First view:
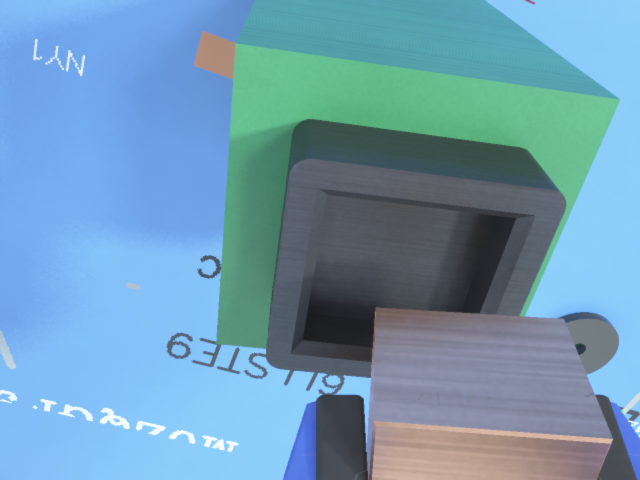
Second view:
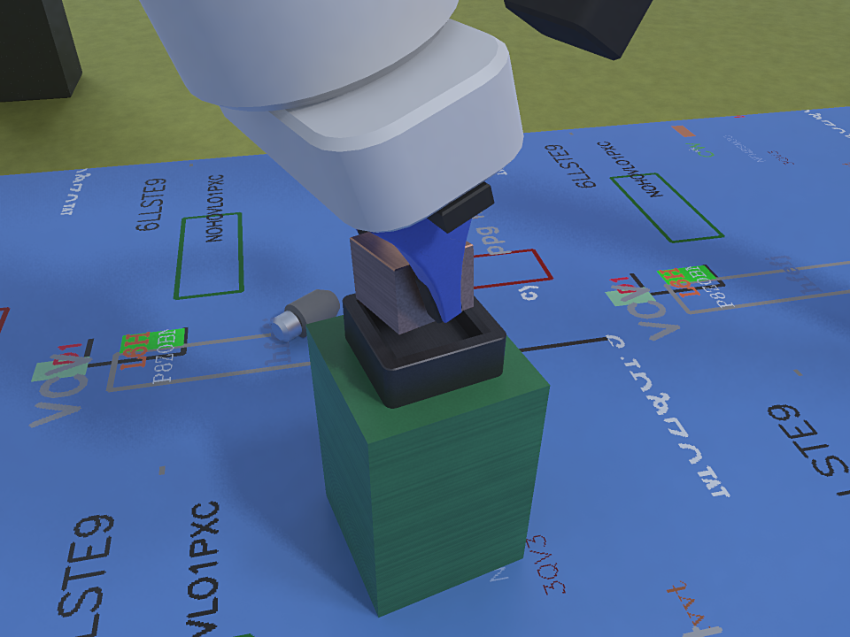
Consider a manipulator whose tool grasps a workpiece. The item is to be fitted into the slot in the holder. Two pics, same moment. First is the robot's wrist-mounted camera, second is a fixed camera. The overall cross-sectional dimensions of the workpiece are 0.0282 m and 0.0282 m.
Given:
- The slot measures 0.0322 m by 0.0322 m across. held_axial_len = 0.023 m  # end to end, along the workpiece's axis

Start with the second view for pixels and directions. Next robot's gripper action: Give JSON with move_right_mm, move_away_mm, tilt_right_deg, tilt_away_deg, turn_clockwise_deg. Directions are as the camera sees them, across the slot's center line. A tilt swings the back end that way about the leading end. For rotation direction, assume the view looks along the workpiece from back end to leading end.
{"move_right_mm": 2.7, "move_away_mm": 10.8, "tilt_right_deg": 3, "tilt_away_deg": -5, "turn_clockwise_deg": 8}
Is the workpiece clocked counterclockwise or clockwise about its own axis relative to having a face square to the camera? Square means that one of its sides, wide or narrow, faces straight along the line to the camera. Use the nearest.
Counterclockwise
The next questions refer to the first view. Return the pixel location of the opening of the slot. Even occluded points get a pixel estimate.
(403, 290)
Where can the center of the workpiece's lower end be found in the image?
(456, 377)
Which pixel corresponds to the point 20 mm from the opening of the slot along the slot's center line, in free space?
(421, 373)
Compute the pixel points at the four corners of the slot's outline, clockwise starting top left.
(328, 200), (520, 224), (465, 363), (302, 347)
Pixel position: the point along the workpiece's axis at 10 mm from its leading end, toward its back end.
(463, 426)
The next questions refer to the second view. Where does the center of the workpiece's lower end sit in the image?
(413, 302)
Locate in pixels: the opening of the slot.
(421, 315)
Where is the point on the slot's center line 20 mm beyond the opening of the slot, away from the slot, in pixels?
(422, 268)
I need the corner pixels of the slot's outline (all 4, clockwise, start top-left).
(363, 301), (443, 281), (483, 329), (397, 354)
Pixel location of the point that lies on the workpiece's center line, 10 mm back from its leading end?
(412, 276)
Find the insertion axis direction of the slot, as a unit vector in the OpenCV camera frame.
[-0.01, 0.79, 0.61]
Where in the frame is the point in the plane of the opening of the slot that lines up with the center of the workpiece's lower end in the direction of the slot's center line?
(414, 334)
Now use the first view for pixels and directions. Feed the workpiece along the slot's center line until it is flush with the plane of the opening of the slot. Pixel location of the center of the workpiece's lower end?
(441, 324)
